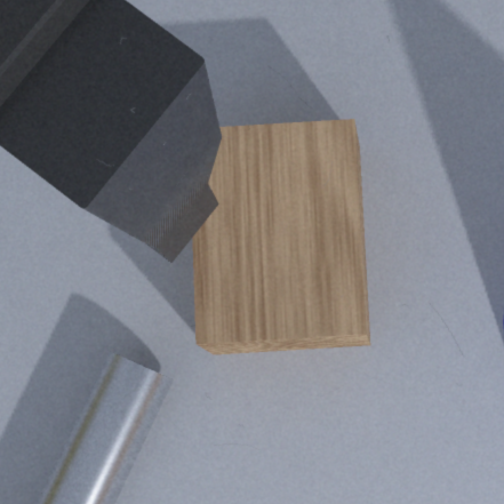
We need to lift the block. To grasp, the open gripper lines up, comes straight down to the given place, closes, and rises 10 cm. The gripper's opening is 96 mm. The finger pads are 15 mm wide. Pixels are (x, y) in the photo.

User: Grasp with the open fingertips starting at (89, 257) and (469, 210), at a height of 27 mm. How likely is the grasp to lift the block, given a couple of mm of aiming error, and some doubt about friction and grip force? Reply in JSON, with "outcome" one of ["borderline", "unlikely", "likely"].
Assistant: {"outcome": "borderline"}
